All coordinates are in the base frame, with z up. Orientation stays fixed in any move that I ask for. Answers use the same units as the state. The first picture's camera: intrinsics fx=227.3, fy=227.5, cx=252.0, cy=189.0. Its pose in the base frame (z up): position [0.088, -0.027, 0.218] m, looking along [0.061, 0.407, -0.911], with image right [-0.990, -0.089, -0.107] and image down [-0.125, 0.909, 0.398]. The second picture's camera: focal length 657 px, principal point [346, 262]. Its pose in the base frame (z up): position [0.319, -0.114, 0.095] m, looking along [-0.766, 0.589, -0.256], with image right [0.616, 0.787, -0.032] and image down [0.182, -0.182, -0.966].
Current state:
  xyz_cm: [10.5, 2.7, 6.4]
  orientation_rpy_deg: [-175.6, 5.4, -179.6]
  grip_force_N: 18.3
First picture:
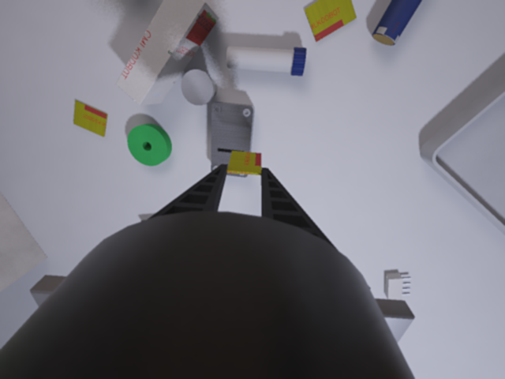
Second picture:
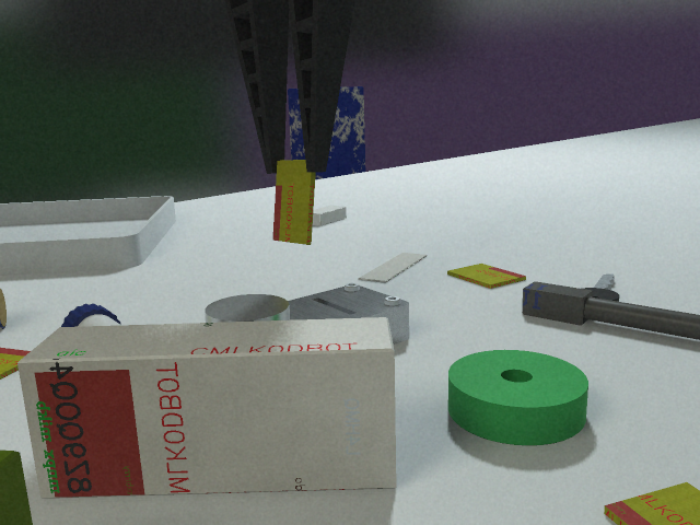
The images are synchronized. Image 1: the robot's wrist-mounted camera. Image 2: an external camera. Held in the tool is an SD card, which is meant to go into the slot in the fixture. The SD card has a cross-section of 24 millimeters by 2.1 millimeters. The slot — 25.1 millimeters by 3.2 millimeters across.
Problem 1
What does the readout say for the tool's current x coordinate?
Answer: 10.5
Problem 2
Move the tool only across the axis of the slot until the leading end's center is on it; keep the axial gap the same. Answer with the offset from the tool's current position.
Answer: [1.7, 0.6, 0.0]
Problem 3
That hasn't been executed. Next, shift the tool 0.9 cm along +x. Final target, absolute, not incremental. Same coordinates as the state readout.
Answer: [11.4, 2.7, 6.4]
